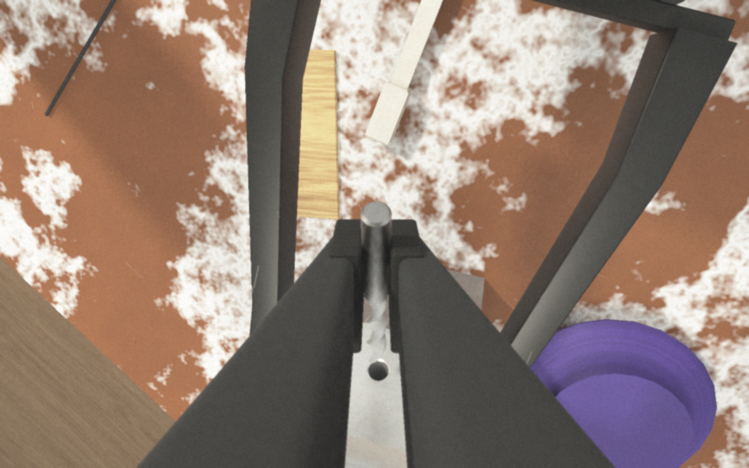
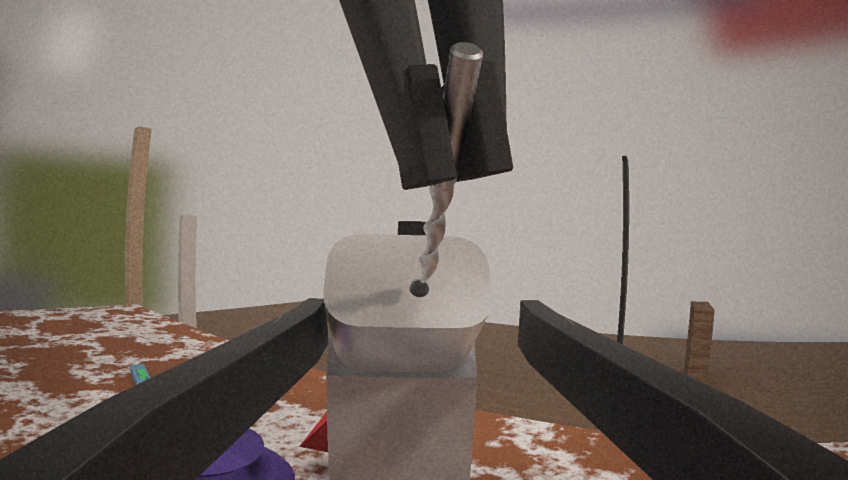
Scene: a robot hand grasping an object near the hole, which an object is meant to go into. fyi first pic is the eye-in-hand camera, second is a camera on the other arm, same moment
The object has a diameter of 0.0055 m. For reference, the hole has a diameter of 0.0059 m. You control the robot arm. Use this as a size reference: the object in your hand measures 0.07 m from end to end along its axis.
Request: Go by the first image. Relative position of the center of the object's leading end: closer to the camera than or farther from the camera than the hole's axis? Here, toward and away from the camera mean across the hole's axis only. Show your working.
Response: The first image: leading end at [376, 355], hole at [378, 370]
The second image: leading end at [425, 275], hole at [419, 288]
Let g be the gap along the axis, d the offset away from the first image's camera, and s the offset to the right in the first image
s ≈ -0.7 mm
In the first image it looks 3.9 mm out along the axis: 0.32 g + 0.95 d + 0.01 s = 3.9
In the second image it looks 3.8 mm out along the axis: 0.5 g - 0.79 d - 0.36 s = 3.8
Solving: g = 8.9 mm, d = 1.1 mm
=> farther

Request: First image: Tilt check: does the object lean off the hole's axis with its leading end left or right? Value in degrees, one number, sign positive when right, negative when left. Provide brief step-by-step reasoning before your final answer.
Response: Leading end at [376, 355]
50 mm back along its center line: [376, 268]
If it were straight, that would be at [376, 268]
The difference has a component of 0.0 px right
At about 4.95 px/mm, that's 0.0 / 4.95 = 0.0 mm
Its back end leans asin(0.0 / 50) = 0° that way
=> 0

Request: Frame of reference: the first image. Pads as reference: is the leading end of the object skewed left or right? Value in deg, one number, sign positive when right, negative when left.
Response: 0

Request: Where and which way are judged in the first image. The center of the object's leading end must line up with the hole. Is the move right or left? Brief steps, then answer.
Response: Leading end at [376, 355], hole at [378, 370]
Gap along the axis ≈ 8.9 mm
Pushed straight in, it lands at [376, 366]
Its miss has a component of 2.4 px left
Scale that way ≈ 3.47 px/mm
Offset = 2.4 / 3.47 = 0.7 mm
=> right
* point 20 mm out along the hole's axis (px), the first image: [378, 344]
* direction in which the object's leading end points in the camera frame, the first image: [0.00, 0.53, 0.85]
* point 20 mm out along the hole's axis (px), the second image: [425, 250]
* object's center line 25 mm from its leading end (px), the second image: [435, 219]
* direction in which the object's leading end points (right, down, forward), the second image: [-0.09, 0.60, 0.79]
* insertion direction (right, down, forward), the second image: [-0.09, 0.60, 0.79]
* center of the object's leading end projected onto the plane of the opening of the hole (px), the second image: [422, 290]
